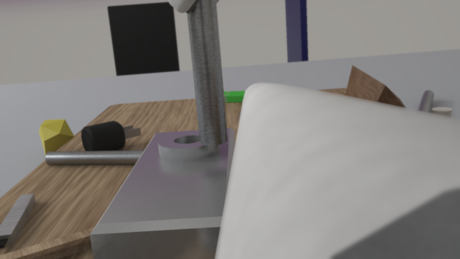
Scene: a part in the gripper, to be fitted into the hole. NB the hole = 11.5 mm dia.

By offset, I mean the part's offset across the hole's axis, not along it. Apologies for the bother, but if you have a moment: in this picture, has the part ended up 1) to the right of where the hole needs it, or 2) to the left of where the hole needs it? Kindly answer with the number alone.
1
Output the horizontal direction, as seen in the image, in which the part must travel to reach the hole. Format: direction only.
left
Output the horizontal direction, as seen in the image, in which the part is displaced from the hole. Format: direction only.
right
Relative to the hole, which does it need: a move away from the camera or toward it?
away
